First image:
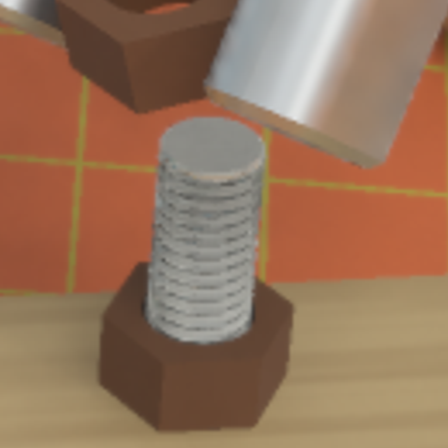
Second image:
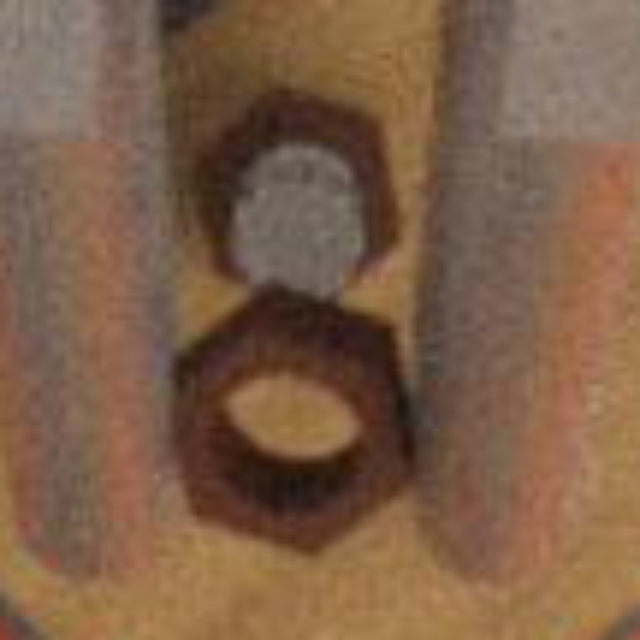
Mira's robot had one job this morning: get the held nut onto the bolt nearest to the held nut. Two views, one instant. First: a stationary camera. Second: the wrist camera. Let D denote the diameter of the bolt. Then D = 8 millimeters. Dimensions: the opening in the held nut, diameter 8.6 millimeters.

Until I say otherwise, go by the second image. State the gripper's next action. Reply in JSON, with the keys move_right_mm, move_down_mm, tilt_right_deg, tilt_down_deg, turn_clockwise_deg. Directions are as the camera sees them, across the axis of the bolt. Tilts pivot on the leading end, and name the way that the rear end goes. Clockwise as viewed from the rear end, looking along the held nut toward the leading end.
{"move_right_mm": 0.0, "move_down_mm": -6.8, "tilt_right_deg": 6, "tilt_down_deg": -14, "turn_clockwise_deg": 0}
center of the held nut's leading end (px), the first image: (174, 45)
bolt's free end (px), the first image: (212, 144)
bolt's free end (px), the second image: (297, 241)
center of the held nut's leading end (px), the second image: (298, 392)
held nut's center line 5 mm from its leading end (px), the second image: (289, 431)
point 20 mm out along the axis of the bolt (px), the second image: (297, 301)
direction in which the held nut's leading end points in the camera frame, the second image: [0.07, -0.48, 0.87]
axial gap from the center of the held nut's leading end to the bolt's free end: 11.9 mm
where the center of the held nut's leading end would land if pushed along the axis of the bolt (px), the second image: (298, 351)
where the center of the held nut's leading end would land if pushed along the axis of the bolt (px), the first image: (164, 187)
